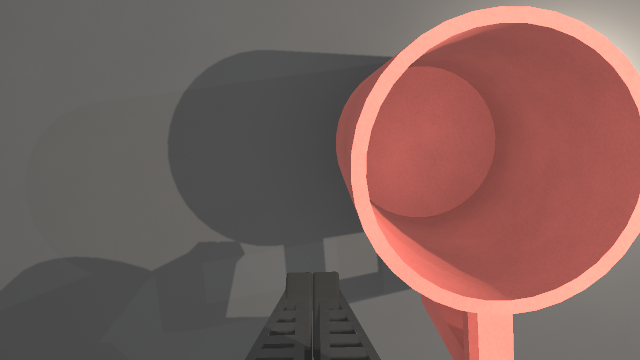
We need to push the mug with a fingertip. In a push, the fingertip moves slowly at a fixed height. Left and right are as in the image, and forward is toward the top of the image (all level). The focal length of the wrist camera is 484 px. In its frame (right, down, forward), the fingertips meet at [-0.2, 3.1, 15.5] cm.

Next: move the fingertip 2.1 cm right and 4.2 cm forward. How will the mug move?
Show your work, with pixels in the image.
The push goes from [312, 278] to [380, 145].
In the image, it goes mostly up.
The center of mass is at [444, 168]. Projected to the push's height, it's at [457, 174].
The push's line passes left of the center of mass.
Pushing up, left of the center of mass, turns it clockwise.
Answer: It slides, and turns clockwise by about 25° (seen from above).

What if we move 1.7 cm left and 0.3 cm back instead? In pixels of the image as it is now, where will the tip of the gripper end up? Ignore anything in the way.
[258, 286]

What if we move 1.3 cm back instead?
[312, 318]

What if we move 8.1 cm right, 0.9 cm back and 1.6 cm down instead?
[540, 288]

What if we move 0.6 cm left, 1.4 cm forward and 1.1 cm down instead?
[296, 227]
